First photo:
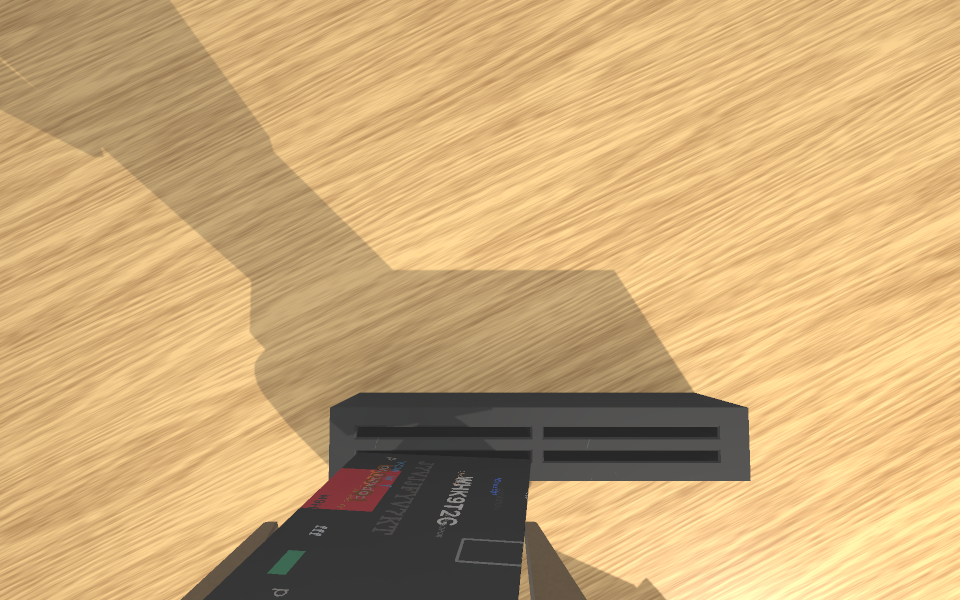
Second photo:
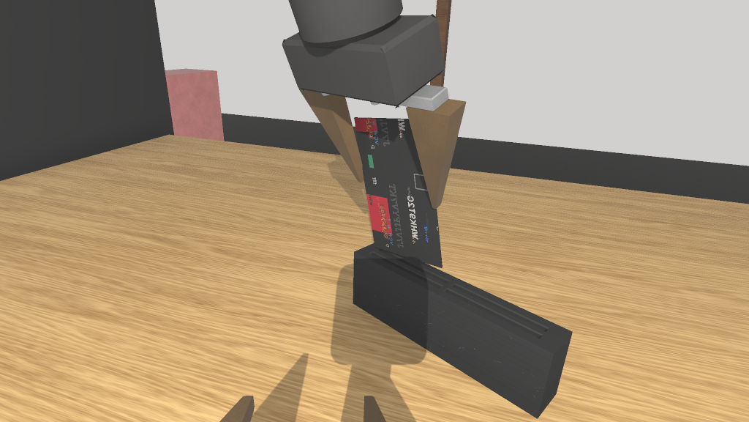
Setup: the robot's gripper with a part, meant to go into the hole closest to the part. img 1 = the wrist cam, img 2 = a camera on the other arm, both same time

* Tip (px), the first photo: (442, 457)
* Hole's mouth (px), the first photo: (443, 456)
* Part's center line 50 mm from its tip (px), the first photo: (393, 543)
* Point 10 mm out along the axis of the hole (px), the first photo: (440, 464)
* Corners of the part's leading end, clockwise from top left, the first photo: (362, 452), (526, 459), (526, 461), (362, 455)
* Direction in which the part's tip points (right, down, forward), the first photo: [0.13, -0.06, 0.99]
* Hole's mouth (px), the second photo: (403, 268)
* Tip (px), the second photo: (406, 256)
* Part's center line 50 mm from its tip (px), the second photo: (396, 180)
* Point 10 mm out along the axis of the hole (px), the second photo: (404, 254)
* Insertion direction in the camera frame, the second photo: [-0.04, 0.92, 0.38]
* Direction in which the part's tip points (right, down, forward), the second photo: [0.14, 0.92, 0.37]
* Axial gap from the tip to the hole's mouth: 7.8 mm
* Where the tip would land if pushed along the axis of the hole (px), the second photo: (405, 267)
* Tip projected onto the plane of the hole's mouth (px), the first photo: (444, 451)

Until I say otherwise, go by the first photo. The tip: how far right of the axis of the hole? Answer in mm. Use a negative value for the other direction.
0.5

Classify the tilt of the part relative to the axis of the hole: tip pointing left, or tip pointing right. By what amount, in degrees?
Right, 8 degrees

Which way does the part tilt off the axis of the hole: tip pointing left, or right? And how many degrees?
Right, 8 degrees

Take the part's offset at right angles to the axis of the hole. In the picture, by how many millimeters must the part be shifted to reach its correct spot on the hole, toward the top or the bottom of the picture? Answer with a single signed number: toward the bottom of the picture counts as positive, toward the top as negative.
+1.6 mm

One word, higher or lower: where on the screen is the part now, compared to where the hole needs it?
higher

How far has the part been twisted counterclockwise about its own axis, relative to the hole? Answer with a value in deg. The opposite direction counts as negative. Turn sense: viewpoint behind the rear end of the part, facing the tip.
0

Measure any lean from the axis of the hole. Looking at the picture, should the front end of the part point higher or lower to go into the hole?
lower

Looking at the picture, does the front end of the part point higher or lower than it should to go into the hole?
higher
